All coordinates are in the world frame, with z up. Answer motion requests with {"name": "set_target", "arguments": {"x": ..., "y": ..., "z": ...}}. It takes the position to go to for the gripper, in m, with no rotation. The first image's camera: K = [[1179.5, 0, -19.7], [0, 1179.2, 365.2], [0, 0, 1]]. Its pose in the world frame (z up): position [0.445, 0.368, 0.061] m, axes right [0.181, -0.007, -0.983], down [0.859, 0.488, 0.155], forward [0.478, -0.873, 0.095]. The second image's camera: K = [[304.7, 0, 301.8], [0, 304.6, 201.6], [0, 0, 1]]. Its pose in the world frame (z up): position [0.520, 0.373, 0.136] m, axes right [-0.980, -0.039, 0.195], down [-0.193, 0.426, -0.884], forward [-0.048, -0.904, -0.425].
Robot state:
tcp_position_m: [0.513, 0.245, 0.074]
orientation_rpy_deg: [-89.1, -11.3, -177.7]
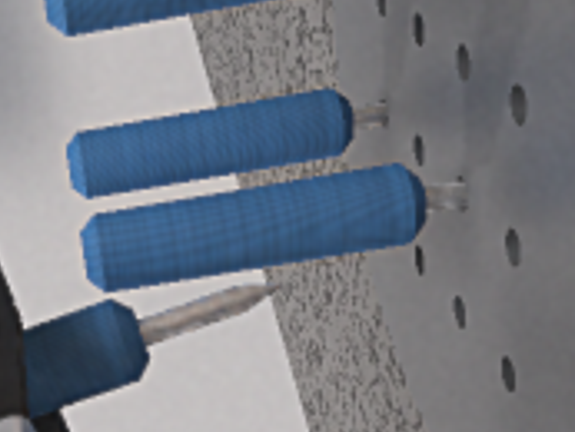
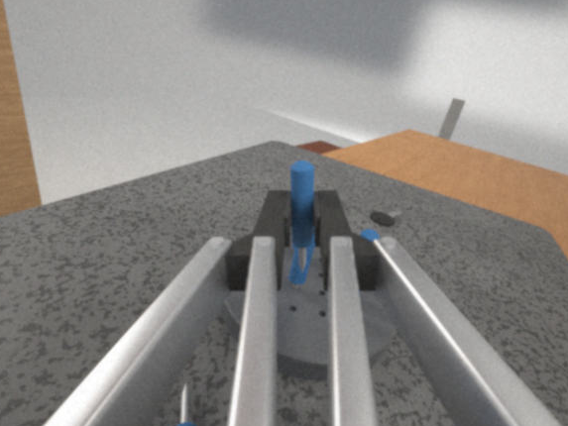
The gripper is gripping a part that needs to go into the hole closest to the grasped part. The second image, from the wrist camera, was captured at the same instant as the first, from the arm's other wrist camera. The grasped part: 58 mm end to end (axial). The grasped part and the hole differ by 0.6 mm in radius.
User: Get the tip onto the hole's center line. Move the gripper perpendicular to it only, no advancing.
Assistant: {"name": "set_target", "arguments": {"x": 0.513, "y": 0.245, "z": 0.074}}

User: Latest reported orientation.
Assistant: [-89.1, -11.3, -177.7]
